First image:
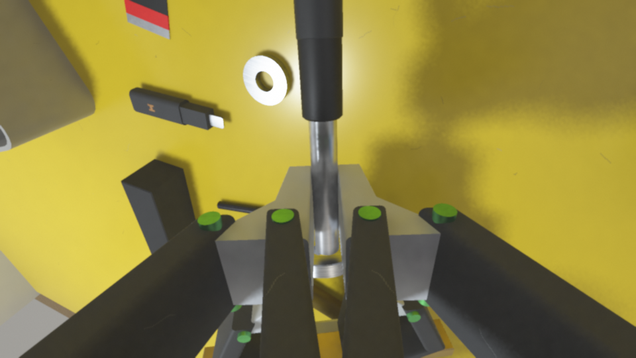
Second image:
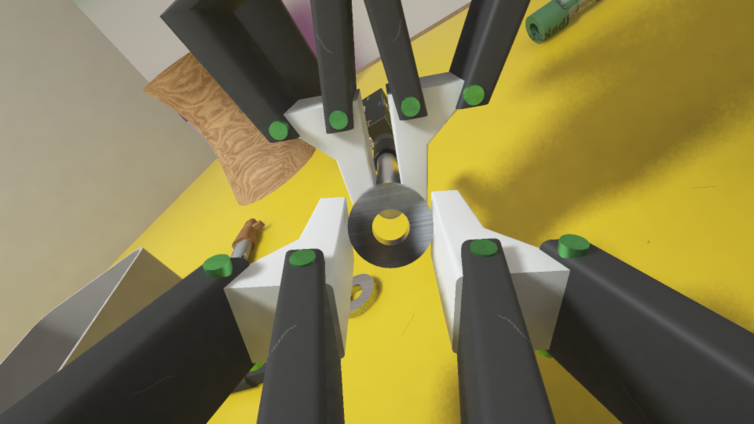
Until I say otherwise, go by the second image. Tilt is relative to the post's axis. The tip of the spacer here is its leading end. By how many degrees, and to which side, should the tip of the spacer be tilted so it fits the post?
1.7° to the right

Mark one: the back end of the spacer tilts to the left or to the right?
right

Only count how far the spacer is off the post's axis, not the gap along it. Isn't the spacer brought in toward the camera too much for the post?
No

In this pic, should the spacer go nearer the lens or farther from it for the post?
Nearer

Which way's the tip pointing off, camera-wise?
Away from the camera.

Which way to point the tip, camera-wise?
Toward the camera.
